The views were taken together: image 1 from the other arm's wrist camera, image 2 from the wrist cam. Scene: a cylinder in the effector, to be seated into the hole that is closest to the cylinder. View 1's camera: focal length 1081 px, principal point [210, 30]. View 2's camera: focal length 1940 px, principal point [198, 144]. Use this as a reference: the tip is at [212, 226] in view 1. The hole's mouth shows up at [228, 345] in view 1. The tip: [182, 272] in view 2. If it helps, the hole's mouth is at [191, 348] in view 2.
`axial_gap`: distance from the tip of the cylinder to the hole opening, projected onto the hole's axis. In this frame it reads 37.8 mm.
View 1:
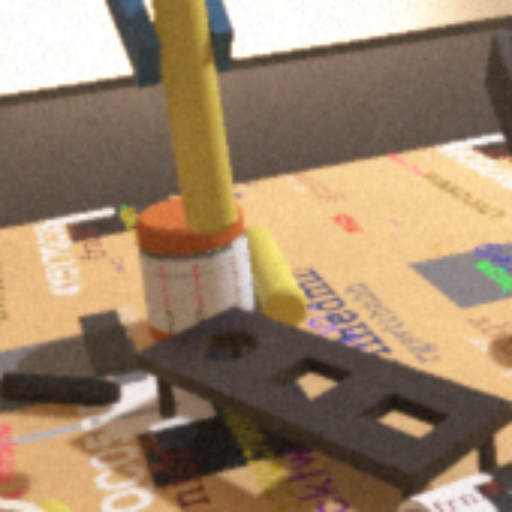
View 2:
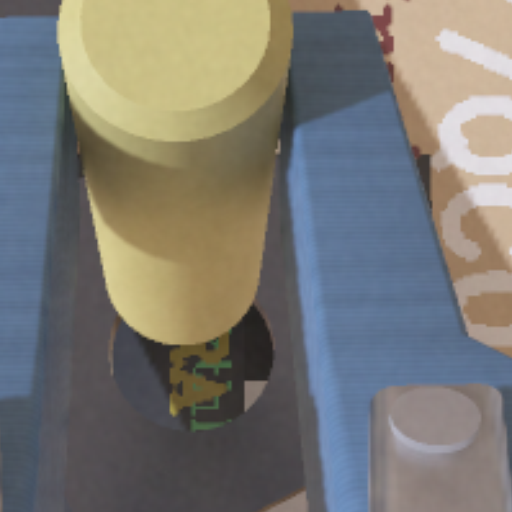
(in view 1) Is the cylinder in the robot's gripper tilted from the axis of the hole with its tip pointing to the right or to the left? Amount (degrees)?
Right, 2 deg
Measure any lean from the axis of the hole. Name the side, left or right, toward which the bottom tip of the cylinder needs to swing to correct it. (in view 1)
left
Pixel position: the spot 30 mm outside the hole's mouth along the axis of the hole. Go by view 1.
[215, 250]
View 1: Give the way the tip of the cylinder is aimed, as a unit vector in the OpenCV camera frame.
[0.15, 0.98, 0.16]
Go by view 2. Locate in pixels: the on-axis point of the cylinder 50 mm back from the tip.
[178, 120]
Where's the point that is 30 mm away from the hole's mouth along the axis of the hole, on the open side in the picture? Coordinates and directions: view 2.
[183, 293]
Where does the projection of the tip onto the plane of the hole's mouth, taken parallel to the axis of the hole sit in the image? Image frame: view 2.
[193, 345]
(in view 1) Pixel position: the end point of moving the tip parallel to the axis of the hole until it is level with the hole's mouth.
[227, 346]
